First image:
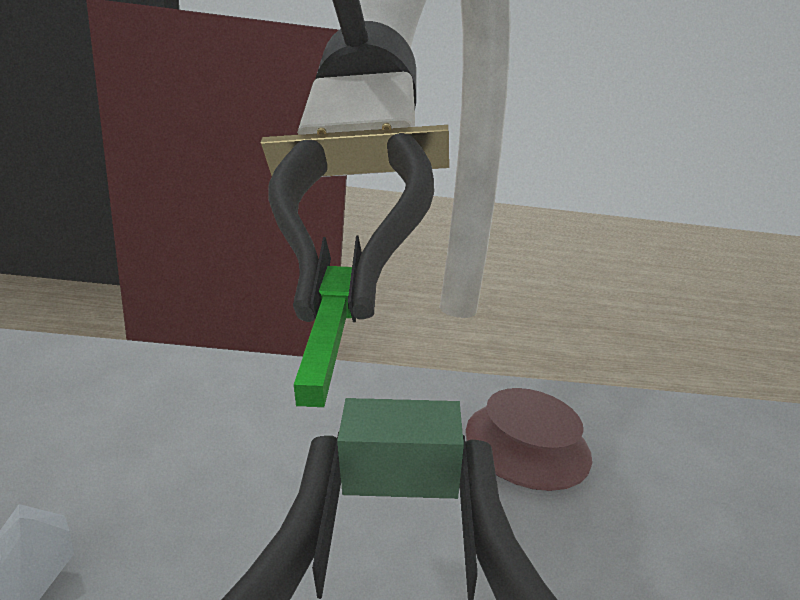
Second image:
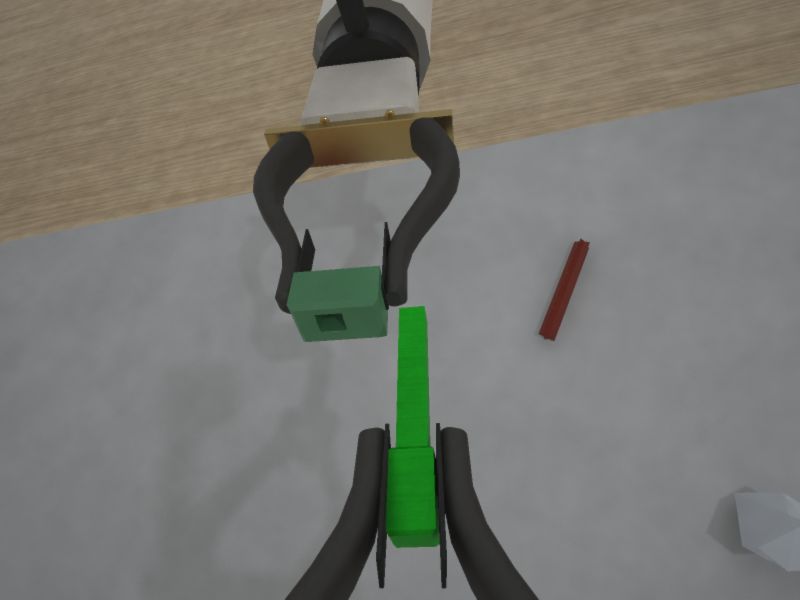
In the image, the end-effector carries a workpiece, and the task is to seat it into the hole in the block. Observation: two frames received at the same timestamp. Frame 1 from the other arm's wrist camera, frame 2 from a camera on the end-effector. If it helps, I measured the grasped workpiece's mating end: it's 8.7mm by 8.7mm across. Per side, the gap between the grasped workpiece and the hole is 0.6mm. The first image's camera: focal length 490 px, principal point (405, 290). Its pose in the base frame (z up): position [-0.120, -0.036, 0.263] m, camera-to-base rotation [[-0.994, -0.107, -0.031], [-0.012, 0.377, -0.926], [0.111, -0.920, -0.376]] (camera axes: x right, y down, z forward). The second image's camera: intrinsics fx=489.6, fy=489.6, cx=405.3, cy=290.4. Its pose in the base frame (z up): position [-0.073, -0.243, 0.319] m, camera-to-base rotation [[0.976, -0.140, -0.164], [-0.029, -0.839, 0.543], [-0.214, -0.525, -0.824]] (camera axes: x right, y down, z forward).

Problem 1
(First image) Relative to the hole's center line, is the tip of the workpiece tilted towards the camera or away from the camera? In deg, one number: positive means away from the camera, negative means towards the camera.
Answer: 0
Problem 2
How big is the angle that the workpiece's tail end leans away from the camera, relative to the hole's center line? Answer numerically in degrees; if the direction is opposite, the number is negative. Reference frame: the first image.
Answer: 0
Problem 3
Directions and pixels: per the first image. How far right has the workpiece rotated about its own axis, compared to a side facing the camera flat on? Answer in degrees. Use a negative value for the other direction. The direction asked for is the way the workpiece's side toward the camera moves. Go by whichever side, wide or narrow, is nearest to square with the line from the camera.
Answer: -16
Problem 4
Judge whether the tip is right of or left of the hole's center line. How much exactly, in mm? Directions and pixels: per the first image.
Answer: Left, 30.8 mm
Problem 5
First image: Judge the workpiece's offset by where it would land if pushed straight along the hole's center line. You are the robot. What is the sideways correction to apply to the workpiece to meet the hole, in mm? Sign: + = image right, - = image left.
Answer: +30.8 mm
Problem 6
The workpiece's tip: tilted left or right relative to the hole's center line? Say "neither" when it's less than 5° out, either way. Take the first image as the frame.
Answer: neither
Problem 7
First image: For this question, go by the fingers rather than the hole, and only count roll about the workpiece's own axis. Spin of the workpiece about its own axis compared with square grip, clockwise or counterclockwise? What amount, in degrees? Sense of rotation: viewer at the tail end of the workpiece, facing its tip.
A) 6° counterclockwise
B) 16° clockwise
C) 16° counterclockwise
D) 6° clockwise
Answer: A
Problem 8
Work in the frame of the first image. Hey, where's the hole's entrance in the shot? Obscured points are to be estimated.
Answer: (410, 419)
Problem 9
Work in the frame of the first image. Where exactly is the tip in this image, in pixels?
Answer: (309, 396)
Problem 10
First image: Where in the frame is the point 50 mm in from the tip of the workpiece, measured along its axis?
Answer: (335, 305)
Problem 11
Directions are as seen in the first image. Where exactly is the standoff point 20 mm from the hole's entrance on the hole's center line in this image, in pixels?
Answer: (411, 374)
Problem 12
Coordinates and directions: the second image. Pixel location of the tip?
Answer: (413, 314)
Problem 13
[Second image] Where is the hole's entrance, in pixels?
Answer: (331, 323)
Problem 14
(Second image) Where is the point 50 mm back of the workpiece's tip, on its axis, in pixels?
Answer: (413, 456)
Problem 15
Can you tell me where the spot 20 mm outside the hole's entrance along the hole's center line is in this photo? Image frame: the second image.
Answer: (324, 370)
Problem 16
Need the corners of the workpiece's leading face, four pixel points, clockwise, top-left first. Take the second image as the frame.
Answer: (398, 307), (424, 305), (427, 321), (402, 323)
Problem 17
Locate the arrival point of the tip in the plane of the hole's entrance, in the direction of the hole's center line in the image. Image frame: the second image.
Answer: (413, 307)
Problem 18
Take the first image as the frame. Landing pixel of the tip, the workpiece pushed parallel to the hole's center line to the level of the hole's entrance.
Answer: (307, 403)
